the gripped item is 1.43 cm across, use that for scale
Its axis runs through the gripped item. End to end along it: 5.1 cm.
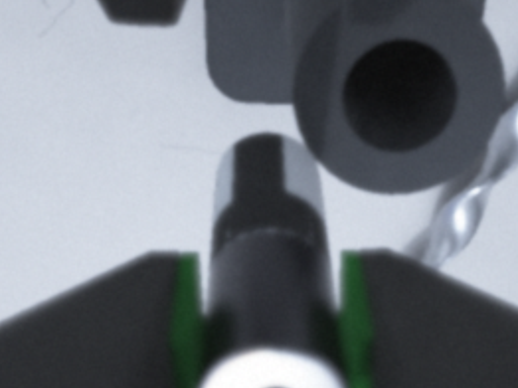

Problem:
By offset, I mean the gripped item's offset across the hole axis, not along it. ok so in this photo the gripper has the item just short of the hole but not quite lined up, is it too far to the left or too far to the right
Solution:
too far to the left
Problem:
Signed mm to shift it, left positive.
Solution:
-19.5 mm
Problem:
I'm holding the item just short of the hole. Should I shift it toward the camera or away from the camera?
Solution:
I should shift it toward the camera.
